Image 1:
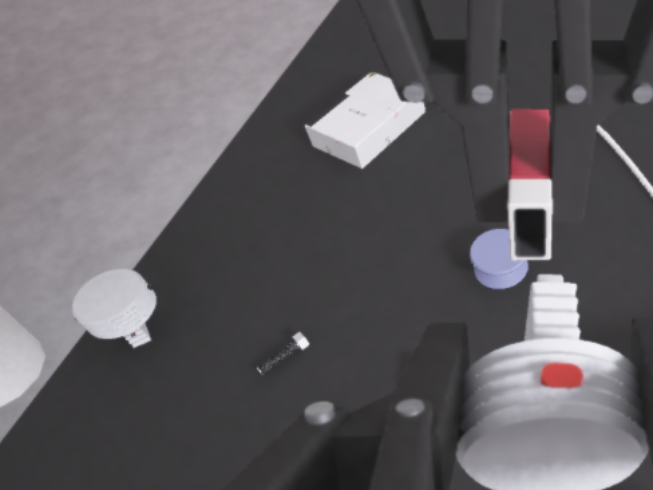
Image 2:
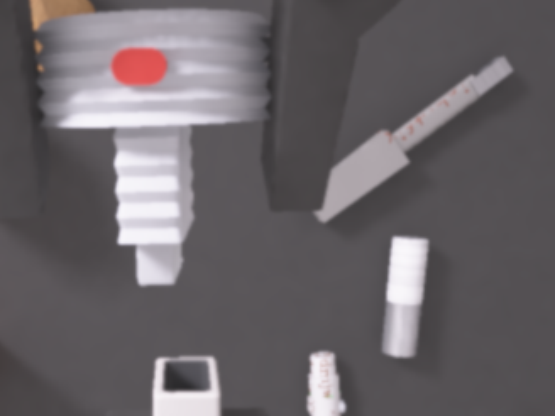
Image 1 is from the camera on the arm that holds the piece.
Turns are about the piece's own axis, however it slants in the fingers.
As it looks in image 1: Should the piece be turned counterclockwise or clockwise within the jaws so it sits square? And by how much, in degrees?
6° counterclockwise
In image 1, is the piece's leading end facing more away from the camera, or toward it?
away
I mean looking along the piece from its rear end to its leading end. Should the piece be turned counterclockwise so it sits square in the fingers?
yes
